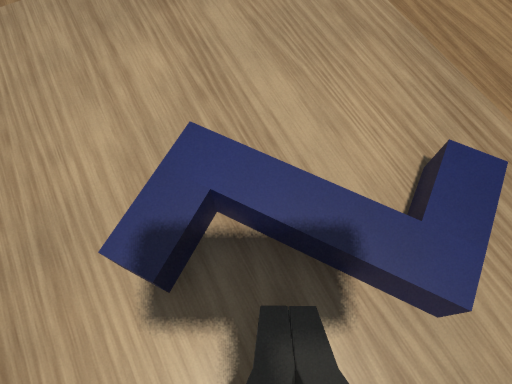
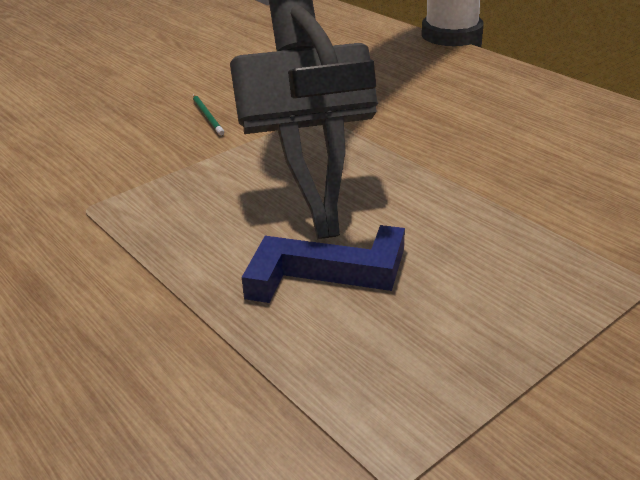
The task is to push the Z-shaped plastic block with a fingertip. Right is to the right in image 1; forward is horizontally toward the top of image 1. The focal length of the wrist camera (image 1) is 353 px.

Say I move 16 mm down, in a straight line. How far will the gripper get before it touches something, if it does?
About 7 mm

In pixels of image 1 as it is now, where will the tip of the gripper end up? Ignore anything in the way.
(284, 323)
